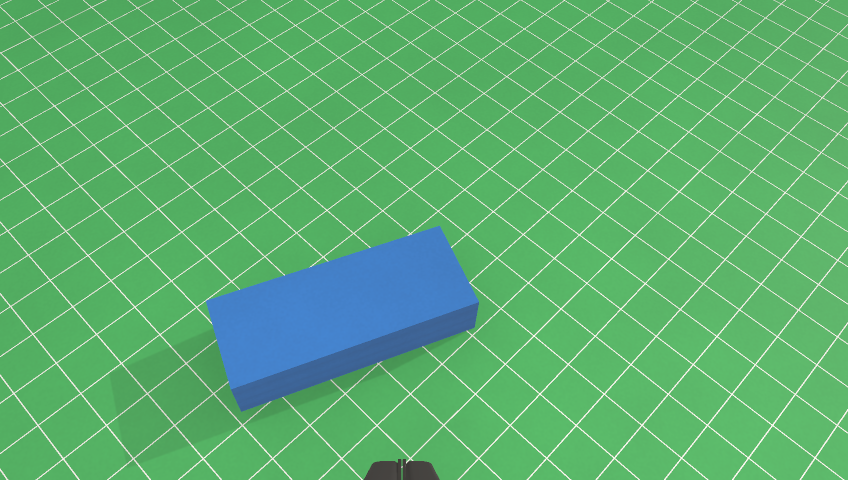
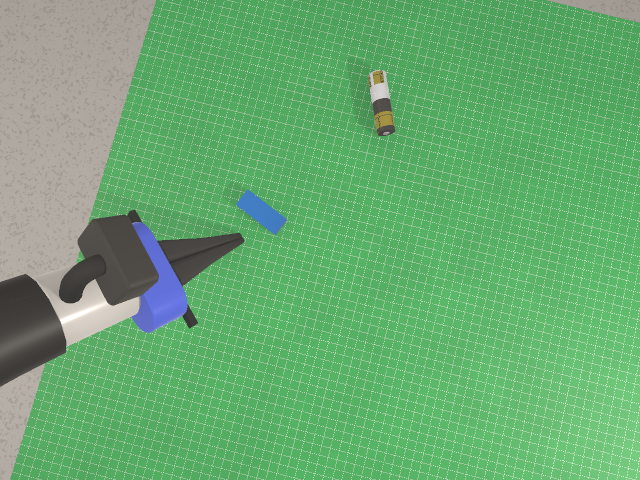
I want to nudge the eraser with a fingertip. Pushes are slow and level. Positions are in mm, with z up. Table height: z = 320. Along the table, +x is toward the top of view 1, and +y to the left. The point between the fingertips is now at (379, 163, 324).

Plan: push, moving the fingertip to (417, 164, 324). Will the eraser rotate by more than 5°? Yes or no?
Yes
